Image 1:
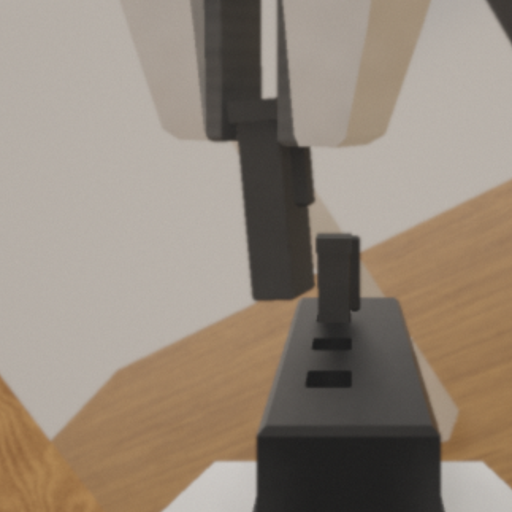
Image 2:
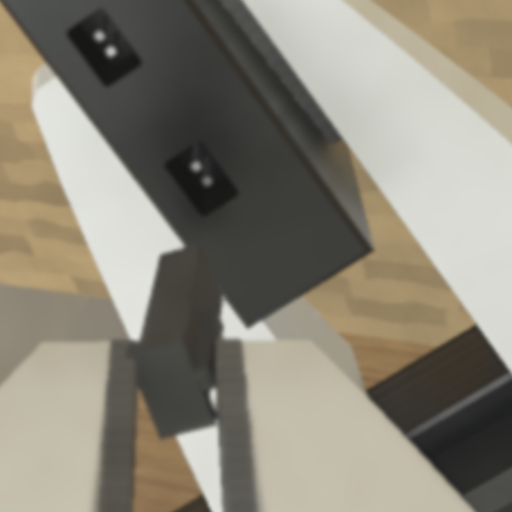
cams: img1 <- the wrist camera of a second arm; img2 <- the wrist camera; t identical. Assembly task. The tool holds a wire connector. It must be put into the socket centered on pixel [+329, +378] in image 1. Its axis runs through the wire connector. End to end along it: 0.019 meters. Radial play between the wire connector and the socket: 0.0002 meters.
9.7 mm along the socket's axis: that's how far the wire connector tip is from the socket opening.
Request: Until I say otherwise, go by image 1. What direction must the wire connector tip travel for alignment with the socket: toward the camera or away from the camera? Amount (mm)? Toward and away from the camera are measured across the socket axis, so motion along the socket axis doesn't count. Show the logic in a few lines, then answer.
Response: Image 1: tip at (284, 295), socket at (329, 378)
Image 2: tip at (191, 277), socket at (201, 179)
Let g be the gap along the axis, d the offset away from image 1's camera, and s the offset to the right in image 1
s ≈ -4.5 mm
In image 1 it looks 8.2 mm out along the axis: 0.97 g + 0.25 d + 0.01 s = 8.2
In image 2 it looks 9.5 mm out along the axis: 0.38 g - 0.71 d - 0.59 s = 9.5
Solving: g = 9.7 mm, d = -4.5 mm
Answer: 4.5 mm away
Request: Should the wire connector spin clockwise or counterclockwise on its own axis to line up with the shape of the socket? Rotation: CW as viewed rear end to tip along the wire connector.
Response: counterclockwise
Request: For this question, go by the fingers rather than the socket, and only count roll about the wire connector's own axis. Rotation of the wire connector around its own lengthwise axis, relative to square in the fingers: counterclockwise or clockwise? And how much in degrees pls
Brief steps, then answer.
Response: Across its tip, its midline runs from (263, 295) to (306, 294)
Square in the fingers, that would run from (267, 294) to (302, 295)
So it's rolled about 19° counterclockwise
Answer: 19° counterclockwise
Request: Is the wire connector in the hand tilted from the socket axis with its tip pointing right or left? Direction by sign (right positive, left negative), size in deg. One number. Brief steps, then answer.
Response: Tip at (284, 295)
10 mm back along its center line: (275, 195)
If it were straight, that would be at (284, 194)
The difference has a component of 8.3 px left
At about 10.12 px/mm, that's 8.3 / 10.12 = 0.8 mm
Its rear end leans asin(0.8 / 10) = 5° that way, so its tip points right
Answer: 5
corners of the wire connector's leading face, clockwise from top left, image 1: (250, 302), (275, 289), (316, 288), (294, 300)
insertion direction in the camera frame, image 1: [0.00, 1.00, 0.08]
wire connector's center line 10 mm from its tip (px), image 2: (181, 332)
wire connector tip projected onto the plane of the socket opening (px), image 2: (193, 235)
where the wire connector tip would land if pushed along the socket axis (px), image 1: (285, 390)
